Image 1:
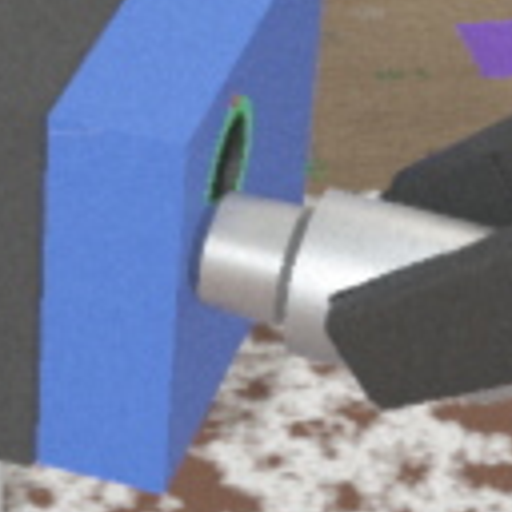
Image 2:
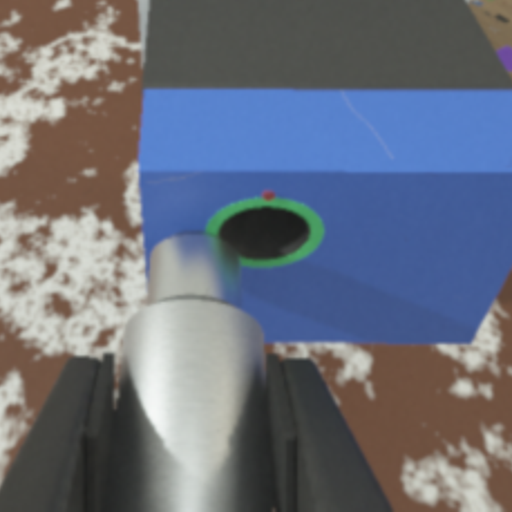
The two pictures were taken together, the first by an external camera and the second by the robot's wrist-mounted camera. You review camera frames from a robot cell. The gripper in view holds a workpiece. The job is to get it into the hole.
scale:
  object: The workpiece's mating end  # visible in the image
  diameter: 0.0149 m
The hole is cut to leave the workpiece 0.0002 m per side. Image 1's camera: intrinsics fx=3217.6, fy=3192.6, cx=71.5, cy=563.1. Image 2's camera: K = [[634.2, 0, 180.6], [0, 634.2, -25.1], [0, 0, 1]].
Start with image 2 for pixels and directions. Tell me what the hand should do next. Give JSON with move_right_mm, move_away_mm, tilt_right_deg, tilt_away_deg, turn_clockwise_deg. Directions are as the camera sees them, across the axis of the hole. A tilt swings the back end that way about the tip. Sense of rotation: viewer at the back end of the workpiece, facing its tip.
{"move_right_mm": 11.4, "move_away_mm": -2.8, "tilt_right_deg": 2, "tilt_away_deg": -1, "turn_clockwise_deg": 0}
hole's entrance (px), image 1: (227, 172)
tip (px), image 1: (201, 244)
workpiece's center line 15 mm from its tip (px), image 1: (319, 273)
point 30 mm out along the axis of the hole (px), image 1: (464, 223)
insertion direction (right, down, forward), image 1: [-0.94, -0.23, 0.23]
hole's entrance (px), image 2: (264, 234)
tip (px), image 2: (195, 247)
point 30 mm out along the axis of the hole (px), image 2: (286, 451)
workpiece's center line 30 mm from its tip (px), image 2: (190, 464)
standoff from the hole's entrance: 0.3 mm
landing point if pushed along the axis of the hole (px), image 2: (195, 246)
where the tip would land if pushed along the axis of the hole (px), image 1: (199, 243)
